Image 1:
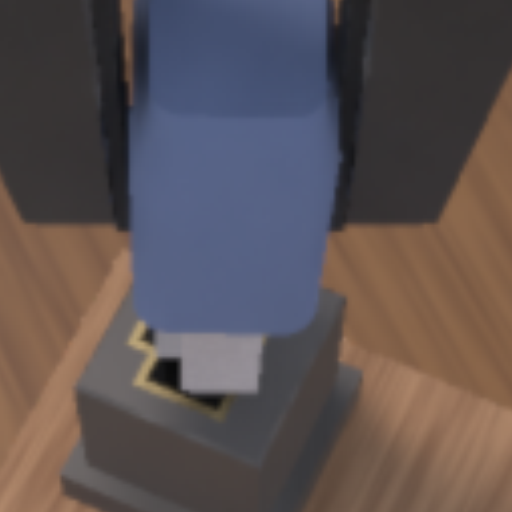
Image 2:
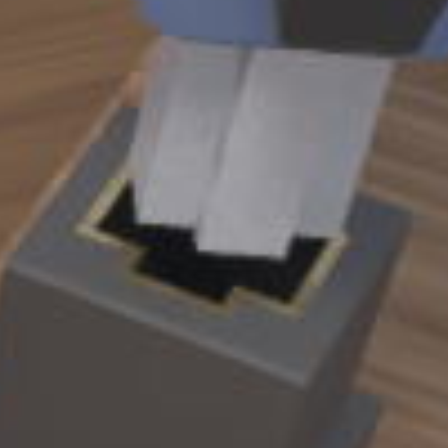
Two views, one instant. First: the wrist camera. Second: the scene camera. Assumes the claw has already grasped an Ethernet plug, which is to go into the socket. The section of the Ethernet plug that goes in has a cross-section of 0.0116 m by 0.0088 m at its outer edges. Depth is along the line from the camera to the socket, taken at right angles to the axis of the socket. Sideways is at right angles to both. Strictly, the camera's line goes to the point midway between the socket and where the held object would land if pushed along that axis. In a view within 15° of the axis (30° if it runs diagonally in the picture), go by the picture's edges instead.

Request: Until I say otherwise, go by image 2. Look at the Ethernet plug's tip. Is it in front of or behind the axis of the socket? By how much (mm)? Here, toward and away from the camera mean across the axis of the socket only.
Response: 0.8 mm behind
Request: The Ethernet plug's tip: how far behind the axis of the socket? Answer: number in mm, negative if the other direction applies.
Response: 0.8
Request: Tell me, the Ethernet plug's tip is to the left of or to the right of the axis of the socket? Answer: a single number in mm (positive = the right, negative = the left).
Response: 0.5
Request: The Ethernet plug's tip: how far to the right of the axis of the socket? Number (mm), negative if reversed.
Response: 0.5
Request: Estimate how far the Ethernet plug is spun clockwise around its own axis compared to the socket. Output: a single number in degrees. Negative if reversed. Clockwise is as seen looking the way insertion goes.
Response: -25
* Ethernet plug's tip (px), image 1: (218, 333)
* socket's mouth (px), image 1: (211, 339)
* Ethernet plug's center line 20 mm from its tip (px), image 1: (227, 199)
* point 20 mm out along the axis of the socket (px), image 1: (208, 211)
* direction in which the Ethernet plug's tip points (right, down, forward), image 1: [-0.04, 0.34, 0.94]
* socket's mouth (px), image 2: (212, 234)
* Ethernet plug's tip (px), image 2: (232, 198)
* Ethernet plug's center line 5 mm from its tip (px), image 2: (252, 128)
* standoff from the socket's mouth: 2.2 mm
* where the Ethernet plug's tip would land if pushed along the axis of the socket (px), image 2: (223, 228)
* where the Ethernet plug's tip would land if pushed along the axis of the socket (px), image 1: (219, 346)
